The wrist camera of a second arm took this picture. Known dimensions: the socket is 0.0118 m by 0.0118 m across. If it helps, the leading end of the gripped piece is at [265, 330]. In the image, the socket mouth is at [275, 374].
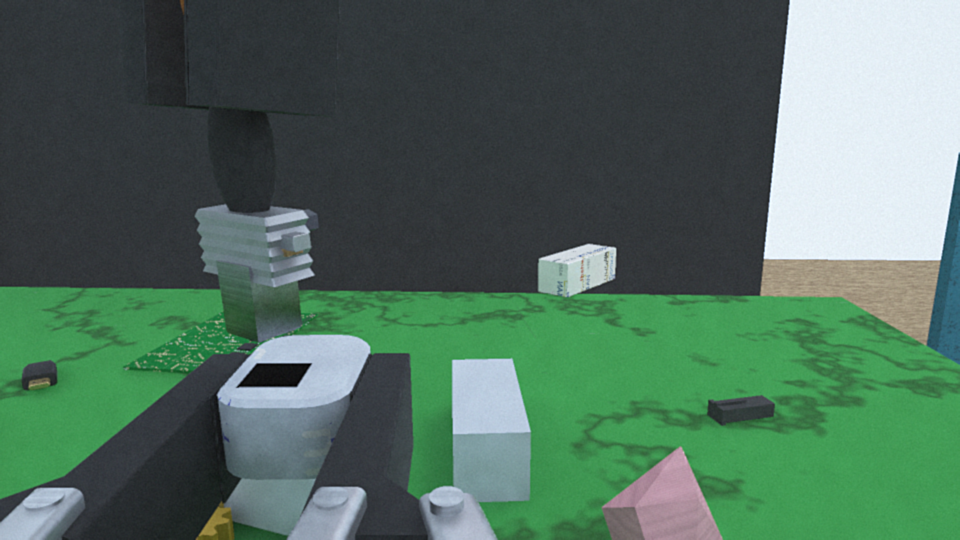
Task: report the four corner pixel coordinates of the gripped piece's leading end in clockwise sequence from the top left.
[228, 333], [270, 318], [300, 327], [259, 342]
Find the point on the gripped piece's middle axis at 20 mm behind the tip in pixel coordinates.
[252, 231]
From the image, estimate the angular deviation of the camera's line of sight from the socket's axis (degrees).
67
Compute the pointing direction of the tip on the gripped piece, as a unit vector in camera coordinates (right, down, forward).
[0.03, 0.96, 0.26]
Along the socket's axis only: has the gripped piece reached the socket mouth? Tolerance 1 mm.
No
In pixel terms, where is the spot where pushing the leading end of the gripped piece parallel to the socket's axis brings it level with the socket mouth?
[269, 371]
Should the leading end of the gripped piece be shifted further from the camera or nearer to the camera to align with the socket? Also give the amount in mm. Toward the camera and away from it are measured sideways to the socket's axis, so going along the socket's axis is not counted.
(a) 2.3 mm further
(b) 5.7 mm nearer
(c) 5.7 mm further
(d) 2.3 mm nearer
d
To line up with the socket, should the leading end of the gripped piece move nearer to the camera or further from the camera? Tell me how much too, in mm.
2.3 mm nearer
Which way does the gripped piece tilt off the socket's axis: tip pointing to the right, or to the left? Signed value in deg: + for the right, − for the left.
1
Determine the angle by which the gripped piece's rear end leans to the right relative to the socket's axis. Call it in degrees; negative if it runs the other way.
-1
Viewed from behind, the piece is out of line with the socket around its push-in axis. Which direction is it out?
Clockwise
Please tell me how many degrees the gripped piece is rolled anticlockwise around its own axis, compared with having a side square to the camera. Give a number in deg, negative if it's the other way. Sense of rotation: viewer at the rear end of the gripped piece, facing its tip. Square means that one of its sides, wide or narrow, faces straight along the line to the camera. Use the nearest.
34
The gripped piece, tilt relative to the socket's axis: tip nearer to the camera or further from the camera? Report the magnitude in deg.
1 deg nearer
